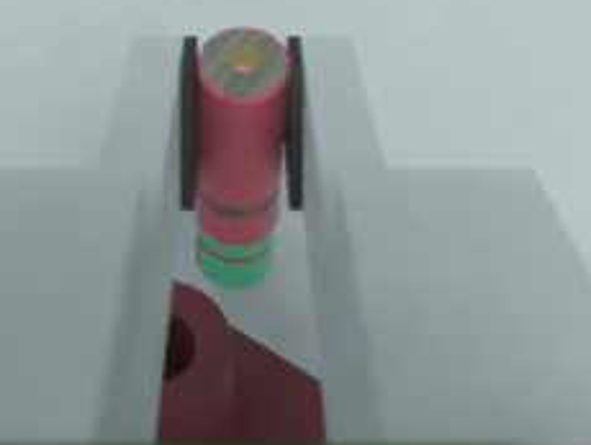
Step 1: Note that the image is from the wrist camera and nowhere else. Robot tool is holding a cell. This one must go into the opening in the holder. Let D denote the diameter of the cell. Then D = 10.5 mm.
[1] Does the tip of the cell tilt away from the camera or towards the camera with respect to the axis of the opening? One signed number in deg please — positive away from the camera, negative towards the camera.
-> -1

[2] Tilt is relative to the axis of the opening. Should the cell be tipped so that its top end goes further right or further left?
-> left

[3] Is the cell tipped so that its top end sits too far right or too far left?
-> right

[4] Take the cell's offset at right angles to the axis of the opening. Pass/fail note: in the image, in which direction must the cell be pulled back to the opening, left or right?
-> Left

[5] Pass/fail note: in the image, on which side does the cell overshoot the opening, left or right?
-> Right

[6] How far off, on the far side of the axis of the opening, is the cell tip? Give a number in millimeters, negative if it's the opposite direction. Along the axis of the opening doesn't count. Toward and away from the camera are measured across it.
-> 1.1

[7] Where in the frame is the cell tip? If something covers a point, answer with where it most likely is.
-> [235, 255]

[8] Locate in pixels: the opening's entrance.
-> [157, 346]

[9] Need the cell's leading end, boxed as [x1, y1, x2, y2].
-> [197, 222, 273, 289]

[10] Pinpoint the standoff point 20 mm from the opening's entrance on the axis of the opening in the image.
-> [151, 282]

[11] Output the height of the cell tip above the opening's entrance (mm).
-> 24.4

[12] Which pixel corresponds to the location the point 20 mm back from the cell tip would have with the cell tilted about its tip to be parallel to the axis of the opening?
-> [234, 178]

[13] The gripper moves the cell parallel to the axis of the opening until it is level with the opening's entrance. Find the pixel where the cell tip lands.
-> [236, 335]

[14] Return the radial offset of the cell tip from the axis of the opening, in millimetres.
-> 11.5
